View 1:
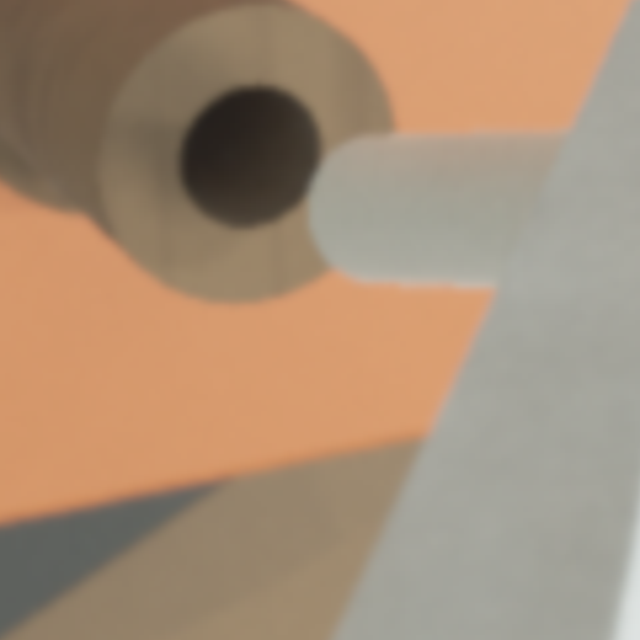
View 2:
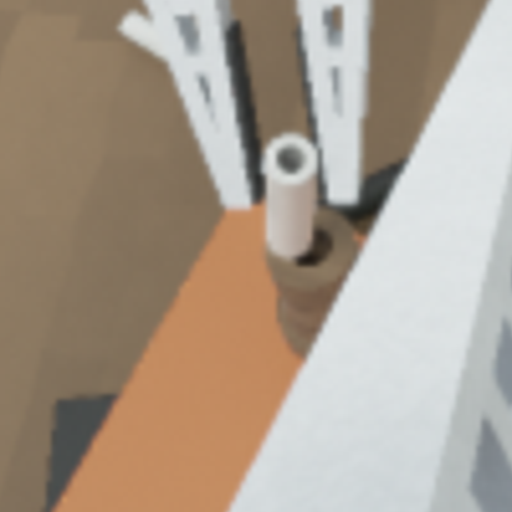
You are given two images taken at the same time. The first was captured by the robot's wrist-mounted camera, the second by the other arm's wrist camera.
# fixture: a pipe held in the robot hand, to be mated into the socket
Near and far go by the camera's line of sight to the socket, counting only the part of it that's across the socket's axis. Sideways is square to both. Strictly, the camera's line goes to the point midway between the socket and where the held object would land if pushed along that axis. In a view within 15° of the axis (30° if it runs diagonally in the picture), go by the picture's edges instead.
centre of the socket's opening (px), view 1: (251,156)
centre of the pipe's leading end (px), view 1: (375,208)
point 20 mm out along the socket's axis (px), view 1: (386,261)
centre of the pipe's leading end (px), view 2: (289,236)
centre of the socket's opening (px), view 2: (310,246)
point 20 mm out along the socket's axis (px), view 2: (292,193)
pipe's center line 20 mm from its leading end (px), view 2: (290,205)
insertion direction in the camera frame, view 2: [-0.01, 0.56, 0.83]
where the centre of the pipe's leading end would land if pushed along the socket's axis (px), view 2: (298,261)
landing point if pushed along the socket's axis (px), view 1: (310,160)
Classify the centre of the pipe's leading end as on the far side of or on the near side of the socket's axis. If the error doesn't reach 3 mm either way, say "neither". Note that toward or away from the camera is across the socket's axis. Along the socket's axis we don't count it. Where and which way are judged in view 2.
neither
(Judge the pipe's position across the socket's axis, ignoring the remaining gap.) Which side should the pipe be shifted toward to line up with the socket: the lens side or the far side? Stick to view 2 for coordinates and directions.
the far side
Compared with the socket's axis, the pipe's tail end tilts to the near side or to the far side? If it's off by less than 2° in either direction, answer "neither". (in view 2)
near side
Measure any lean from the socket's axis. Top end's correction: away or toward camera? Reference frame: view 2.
away
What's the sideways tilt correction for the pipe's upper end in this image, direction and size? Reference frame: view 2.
Left, 5°
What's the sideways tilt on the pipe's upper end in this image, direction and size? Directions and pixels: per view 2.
Right, 5°
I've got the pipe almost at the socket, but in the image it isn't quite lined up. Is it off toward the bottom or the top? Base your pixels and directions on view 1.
bottom
